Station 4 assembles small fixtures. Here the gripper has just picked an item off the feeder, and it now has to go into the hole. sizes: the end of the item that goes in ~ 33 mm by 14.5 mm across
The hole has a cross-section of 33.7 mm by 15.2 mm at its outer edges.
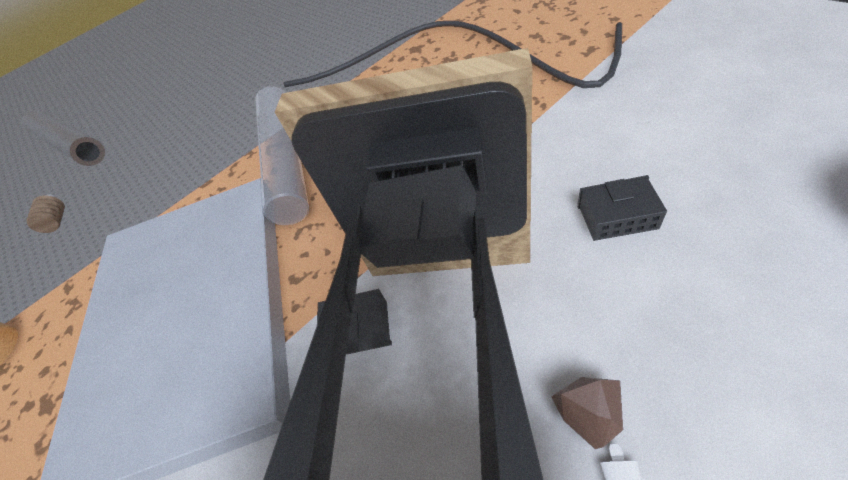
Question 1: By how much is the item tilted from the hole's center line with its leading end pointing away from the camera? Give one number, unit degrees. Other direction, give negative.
-8
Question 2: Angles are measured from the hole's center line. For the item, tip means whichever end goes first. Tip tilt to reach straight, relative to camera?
8° away from the camera.
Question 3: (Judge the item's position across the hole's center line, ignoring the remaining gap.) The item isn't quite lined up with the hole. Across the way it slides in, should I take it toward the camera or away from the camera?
away
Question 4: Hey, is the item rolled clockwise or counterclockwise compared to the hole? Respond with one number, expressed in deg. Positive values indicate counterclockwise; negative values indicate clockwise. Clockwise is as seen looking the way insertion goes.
11
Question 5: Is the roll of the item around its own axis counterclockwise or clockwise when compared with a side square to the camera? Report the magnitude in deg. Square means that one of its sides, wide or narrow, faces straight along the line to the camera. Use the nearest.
Counterclockwise, 28 deg
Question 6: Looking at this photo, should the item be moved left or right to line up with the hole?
It should be moved right.
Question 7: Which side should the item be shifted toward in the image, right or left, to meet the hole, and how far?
Right, 2 mm
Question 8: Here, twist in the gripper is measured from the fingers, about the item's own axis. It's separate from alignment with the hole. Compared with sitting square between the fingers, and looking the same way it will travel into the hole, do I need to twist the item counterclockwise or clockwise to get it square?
clockwise
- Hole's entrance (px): (428, 181)
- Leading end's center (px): (422, 186)
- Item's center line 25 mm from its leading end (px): (414, 253)
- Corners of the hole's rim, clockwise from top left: (375, 172), (475, 158), (479, 190), (387, 202)
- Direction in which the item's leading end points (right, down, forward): [0.11, -0.88, 0.47]
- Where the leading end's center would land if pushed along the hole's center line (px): (422, 178)
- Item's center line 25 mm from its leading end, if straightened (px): (419, 247)
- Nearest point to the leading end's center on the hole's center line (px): (428, 190)
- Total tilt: 9 deg
